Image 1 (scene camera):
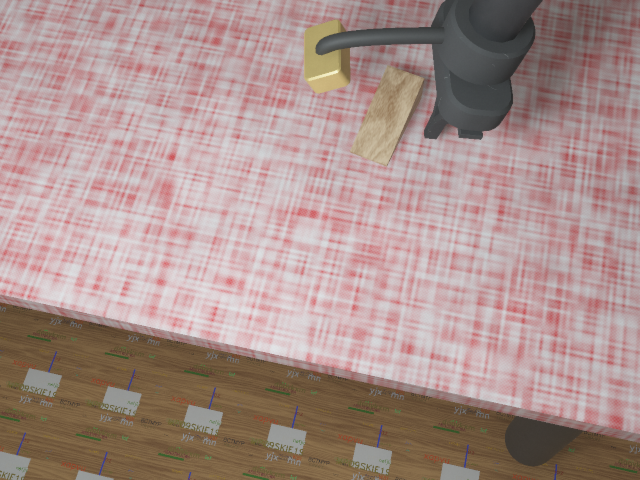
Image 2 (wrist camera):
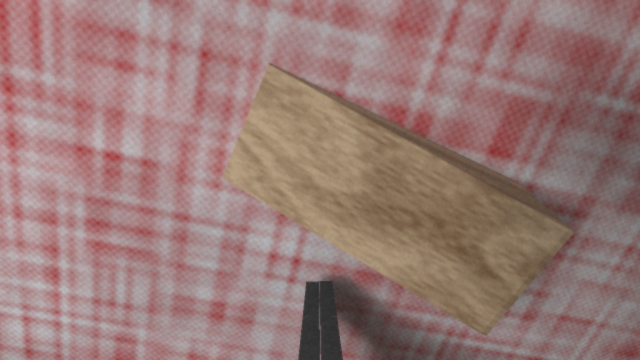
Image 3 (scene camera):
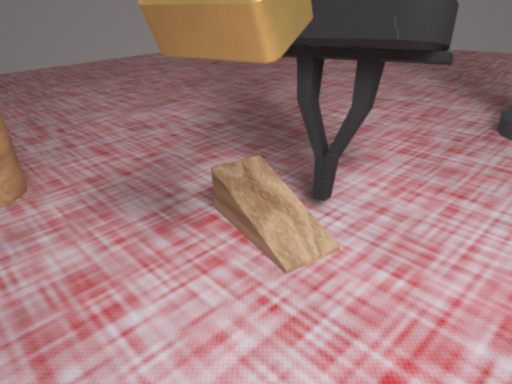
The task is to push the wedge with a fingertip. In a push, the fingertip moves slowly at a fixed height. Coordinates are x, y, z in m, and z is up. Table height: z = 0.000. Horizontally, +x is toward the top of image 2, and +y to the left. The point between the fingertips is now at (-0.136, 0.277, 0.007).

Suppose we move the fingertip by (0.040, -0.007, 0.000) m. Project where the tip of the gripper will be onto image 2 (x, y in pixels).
(339, 192)

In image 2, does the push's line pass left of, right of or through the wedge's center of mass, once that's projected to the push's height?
Left of it

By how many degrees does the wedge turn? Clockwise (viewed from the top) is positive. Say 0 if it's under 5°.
26
